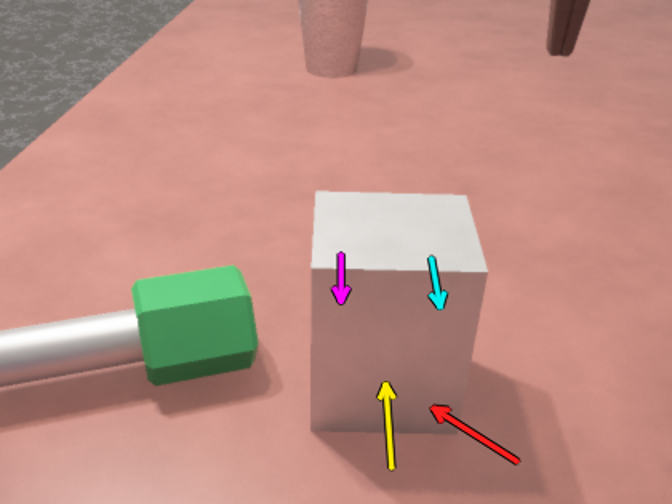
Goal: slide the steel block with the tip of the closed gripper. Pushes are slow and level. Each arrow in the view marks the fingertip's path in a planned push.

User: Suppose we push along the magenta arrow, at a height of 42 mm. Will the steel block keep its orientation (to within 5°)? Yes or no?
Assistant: No
